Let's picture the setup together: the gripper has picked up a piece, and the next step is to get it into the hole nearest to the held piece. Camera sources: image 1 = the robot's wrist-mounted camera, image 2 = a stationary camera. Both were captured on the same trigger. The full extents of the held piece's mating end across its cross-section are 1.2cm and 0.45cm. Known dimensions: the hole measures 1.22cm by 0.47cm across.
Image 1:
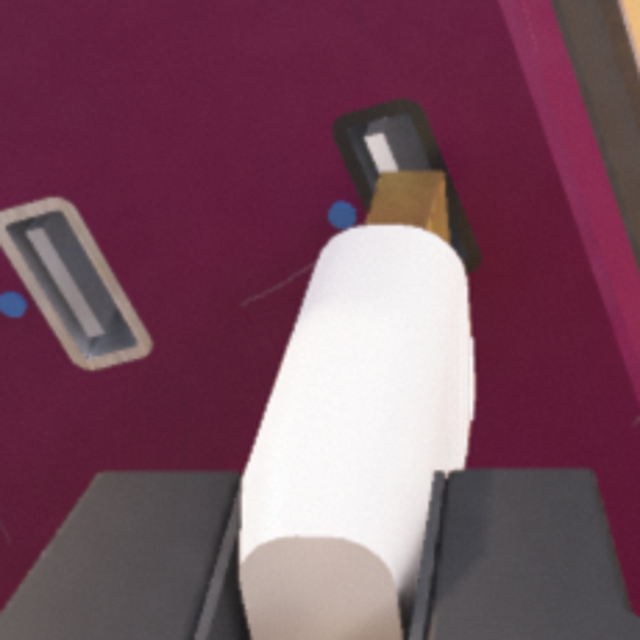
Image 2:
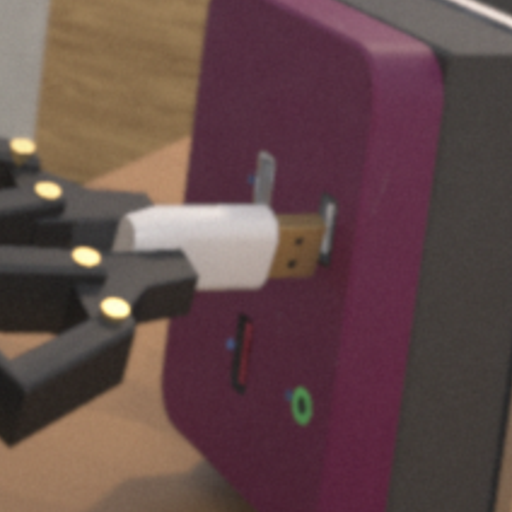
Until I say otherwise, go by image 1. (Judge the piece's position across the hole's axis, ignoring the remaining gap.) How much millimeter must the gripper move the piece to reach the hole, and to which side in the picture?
1.5 mm to the left

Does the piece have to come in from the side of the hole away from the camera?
Yes

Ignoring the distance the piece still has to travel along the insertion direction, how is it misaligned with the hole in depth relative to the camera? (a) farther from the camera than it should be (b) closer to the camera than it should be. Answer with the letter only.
a

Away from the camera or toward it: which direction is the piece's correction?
Toward the camera.

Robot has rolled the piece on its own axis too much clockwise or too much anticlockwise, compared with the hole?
clockwise

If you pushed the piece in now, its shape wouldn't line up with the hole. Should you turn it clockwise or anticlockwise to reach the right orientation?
Turn it anticlockwise.

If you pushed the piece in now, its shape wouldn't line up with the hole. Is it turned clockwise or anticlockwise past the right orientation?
It's turned clockwise past it.
